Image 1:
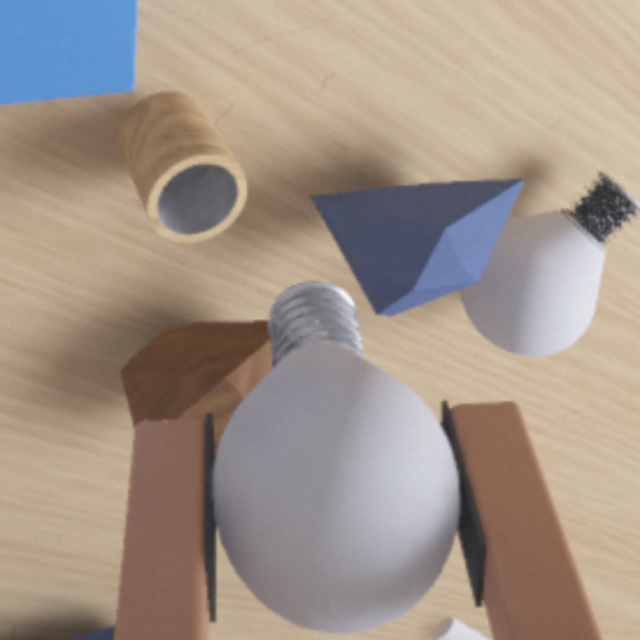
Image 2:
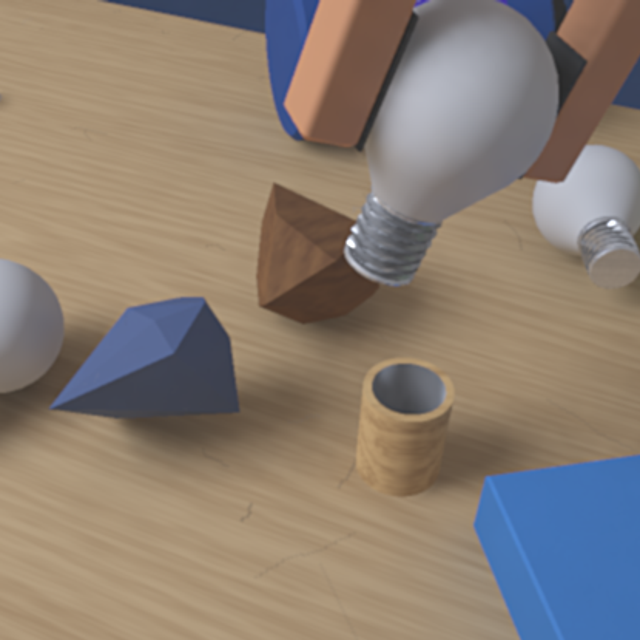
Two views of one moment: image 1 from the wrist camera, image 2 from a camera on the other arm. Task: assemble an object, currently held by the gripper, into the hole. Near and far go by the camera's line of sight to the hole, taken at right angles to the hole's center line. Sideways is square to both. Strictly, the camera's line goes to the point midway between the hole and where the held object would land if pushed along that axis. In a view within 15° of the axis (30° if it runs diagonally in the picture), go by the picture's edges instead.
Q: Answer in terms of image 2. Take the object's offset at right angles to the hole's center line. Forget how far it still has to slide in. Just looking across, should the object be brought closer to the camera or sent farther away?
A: farther away

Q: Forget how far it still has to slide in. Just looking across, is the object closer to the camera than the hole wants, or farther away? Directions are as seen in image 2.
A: closer

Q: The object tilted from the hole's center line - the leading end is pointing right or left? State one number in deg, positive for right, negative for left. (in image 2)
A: -17

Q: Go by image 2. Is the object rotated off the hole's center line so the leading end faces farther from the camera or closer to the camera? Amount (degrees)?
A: closer, 6 degrees

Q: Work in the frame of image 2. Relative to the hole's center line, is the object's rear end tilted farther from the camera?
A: yes

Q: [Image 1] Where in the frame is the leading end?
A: (312, 313)

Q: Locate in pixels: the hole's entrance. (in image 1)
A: (198, 199)

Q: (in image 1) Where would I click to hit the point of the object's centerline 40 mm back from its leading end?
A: (341, 544)

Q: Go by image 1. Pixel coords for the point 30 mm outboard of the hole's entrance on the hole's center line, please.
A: (256, 310)

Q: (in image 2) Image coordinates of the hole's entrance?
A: (408, 388)

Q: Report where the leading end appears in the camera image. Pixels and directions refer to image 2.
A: (378, 263)

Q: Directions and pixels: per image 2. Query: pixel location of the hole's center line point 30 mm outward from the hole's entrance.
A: (426, 270)

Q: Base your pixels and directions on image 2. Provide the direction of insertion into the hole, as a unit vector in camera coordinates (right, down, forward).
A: [-0.03, 0.73, 0.68]

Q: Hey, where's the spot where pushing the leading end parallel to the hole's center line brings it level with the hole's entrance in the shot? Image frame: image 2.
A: (365, 389)

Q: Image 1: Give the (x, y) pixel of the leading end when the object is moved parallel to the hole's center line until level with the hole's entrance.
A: (243, 197)
